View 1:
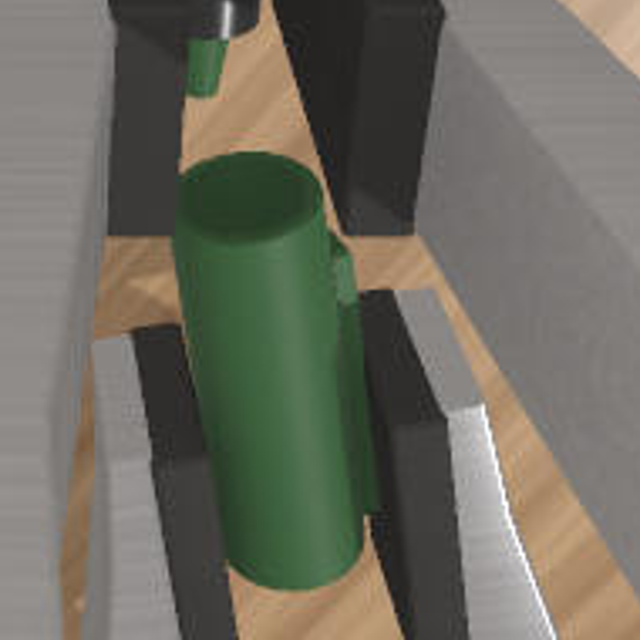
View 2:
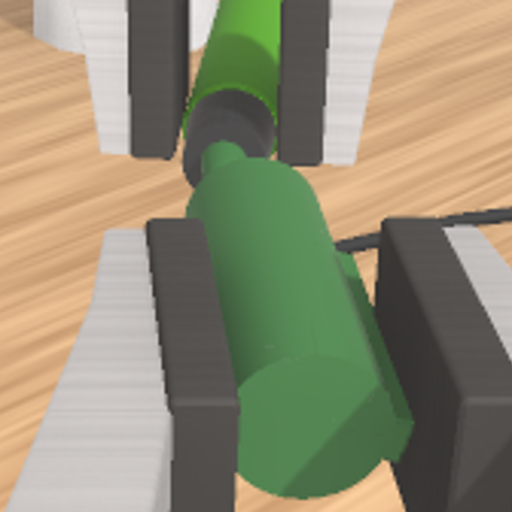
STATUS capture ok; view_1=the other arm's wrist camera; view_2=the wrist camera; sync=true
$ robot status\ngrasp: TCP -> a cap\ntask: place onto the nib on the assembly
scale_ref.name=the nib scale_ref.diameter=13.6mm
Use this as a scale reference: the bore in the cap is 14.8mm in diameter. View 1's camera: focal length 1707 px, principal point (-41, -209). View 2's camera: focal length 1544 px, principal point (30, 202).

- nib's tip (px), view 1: (199, 89)
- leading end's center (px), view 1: (242, 194)
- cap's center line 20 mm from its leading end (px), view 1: (263, 338)
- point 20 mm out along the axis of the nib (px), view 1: (191, 246)
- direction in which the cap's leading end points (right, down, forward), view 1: [-0.18, -0.92, -0.35]
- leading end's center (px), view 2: (251, 218)
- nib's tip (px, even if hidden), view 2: (218, 186)
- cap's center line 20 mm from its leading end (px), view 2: (271, 290)
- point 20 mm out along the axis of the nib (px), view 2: (205, 244)
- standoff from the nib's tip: 12.6 mm
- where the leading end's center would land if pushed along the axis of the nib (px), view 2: (257, 182)
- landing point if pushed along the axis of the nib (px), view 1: (248, 93)

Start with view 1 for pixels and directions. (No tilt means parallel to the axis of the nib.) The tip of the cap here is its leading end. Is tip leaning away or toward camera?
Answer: toward

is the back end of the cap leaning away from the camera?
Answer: yes

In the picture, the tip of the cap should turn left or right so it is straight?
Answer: right

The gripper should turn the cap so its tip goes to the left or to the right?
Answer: So the tip goes to the right.

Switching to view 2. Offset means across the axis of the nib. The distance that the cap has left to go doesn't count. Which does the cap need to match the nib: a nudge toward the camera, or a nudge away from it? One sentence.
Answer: It needs a nudge away from the camera.

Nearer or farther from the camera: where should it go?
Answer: farther
